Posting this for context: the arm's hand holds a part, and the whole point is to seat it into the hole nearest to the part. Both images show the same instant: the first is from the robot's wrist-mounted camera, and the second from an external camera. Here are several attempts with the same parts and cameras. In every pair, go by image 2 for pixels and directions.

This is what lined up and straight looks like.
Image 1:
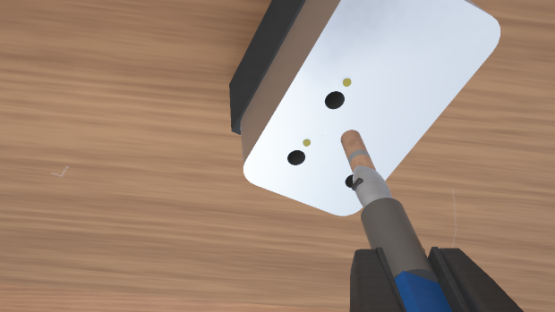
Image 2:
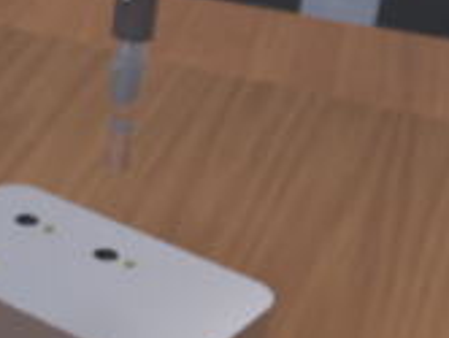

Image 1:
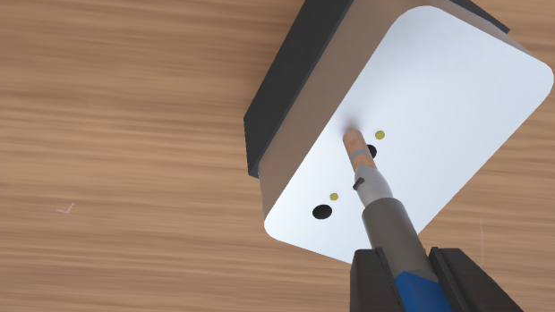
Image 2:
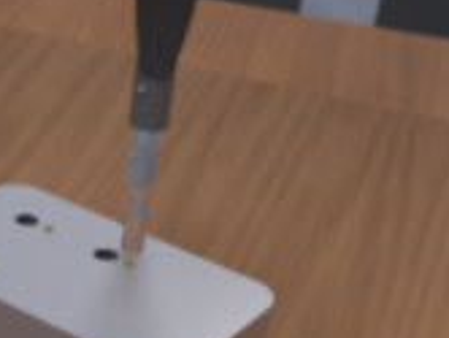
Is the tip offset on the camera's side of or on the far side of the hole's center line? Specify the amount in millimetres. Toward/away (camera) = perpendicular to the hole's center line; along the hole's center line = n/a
3.2 mm to the far side

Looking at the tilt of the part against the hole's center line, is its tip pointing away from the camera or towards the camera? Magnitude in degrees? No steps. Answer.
1 deg towards

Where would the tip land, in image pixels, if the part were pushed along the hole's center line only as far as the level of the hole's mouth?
(132, 249)
